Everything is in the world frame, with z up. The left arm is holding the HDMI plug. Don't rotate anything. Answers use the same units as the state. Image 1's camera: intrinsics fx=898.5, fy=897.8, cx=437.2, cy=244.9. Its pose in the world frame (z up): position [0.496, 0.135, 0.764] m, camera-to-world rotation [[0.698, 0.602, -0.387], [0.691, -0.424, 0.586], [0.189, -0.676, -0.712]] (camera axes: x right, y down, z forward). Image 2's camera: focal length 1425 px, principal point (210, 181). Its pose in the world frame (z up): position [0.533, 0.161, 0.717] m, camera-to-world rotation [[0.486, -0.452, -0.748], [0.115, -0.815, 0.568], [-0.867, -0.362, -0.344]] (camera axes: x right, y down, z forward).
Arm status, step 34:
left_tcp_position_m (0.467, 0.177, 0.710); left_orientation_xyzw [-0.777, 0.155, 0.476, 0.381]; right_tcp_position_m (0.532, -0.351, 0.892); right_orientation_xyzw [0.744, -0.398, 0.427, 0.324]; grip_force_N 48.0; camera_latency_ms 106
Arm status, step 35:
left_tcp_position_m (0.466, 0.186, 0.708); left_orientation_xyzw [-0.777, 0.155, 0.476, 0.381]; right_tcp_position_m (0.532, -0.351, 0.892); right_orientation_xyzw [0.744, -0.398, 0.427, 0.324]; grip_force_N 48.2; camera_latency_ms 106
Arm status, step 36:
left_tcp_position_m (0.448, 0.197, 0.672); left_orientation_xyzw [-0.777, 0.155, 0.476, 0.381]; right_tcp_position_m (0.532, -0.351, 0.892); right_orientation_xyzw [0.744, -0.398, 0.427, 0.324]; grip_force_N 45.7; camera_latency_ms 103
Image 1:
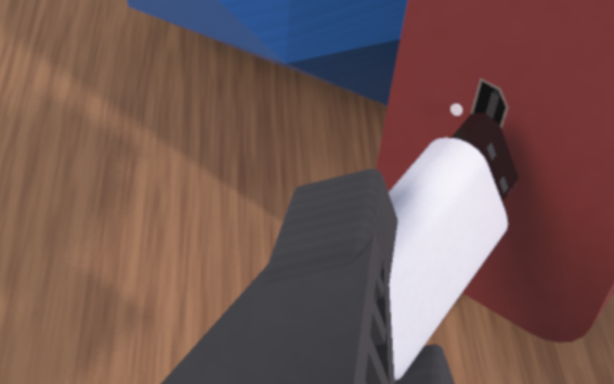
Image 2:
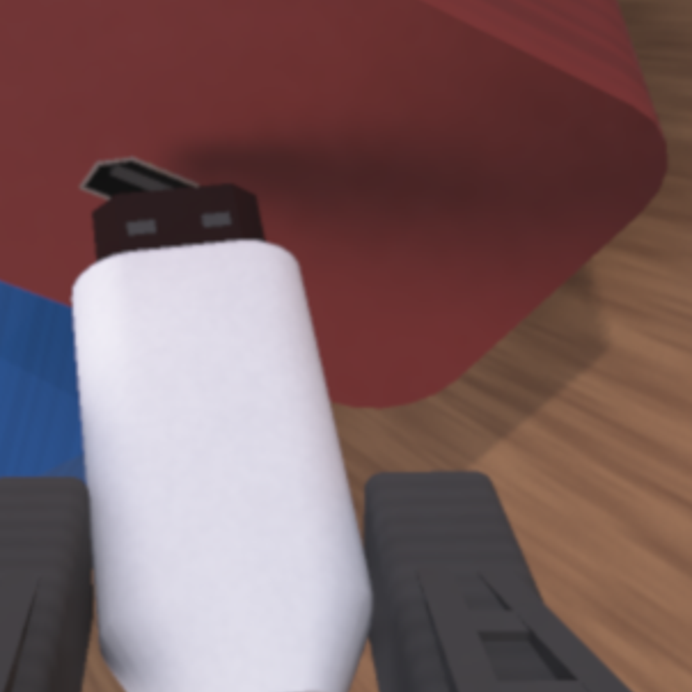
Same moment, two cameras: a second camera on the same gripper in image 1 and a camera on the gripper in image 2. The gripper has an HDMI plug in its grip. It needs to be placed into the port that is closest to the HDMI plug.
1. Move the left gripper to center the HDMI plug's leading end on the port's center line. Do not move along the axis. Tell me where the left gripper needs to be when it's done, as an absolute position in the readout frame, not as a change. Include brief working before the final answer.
Now at (0.448, 0.197, 0.672)
Move by (-0.006, -0.001, -0.002)
x: 0.448 - 0.006 = 0.442
y: 0.197 - 0.001 = 0.196
z: 0.672 - 0.002 = 0.670
Final answer: (0.442, 0.196, 0.670)
